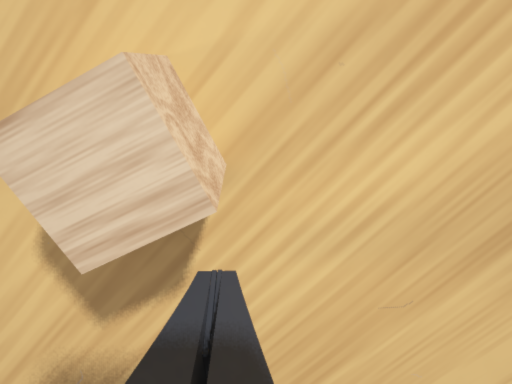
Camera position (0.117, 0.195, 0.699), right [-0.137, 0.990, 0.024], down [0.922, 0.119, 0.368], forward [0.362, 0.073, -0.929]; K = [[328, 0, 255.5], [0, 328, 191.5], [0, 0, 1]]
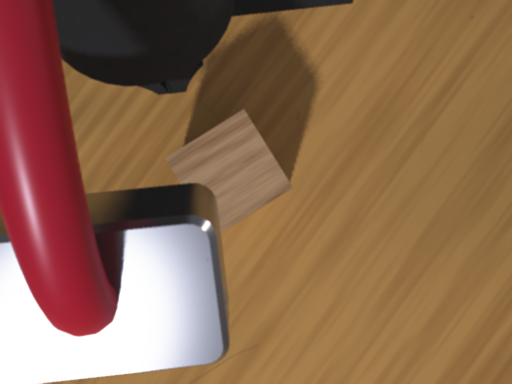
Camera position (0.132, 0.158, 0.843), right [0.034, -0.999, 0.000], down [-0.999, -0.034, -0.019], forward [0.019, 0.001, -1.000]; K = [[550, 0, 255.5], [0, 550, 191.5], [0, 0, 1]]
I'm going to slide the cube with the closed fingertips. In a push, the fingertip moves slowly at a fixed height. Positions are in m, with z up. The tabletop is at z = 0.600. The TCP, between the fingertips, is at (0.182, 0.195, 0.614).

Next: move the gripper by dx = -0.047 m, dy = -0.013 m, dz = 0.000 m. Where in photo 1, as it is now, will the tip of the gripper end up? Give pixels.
(185, 129)

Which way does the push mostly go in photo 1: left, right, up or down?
up

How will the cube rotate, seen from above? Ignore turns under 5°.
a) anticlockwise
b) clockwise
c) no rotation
a

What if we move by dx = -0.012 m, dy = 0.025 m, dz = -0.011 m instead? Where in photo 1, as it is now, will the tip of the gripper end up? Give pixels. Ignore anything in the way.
(298, 241)

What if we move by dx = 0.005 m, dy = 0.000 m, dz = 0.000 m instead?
(217, 295)

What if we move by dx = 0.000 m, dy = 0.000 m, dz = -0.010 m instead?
(220, 264)

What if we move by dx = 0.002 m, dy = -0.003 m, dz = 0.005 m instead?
(208, 299)

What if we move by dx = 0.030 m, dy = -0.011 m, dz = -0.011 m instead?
(183, 327)

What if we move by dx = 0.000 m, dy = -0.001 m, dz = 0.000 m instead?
(214, 283)
